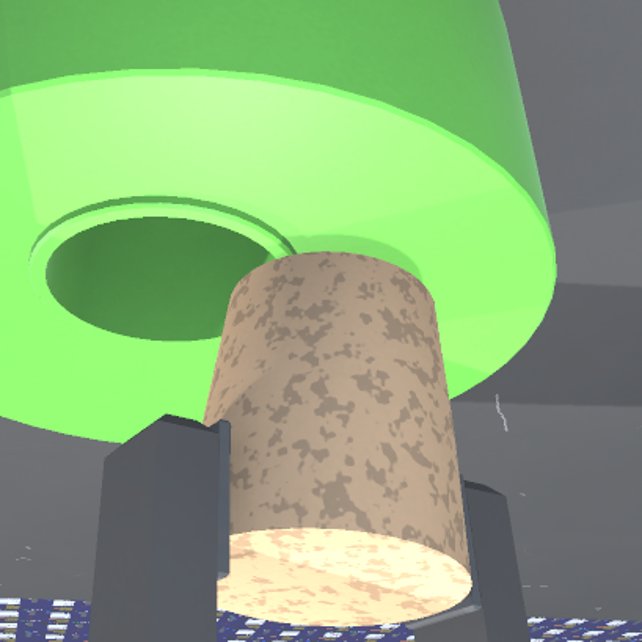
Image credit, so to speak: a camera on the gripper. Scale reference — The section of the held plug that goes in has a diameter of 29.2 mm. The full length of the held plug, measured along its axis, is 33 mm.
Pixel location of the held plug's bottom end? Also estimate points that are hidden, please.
(332, 313)

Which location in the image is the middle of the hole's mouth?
(167, 285)

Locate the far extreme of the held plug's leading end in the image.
(324, 364)

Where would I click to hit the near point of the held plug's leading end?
(341, 252)

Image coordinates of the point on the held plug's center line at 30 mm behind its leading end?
(323, 549)

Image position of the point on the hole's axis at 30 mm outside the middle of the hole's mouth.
(148, 528)

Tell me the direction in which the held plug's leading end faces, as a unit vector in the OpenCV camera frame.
[0.04, -0.77, 0.64]

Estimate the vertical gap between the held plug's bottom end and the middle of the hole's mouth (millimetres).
2.3 mm

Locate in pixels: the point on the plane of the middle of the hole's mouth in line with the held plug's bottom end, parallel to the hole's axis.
(331, 297)

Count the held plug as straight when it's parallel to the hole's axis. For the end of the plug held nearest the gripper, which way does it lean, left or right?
left

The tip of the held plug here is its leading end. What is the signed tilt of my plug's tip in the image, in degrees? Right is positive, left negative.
4°

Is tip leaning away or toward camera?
away

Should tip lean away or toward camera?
toward

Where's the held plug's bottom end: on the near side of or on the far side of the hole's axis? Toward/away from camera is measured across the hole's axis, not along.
Far side

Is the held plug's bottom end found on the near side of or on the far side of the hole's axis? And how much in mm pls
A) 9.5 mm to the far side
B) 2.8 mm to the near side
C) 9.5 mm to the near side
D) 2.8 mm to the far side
D

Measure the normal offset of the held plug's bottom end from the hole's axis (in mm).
21.0 mm
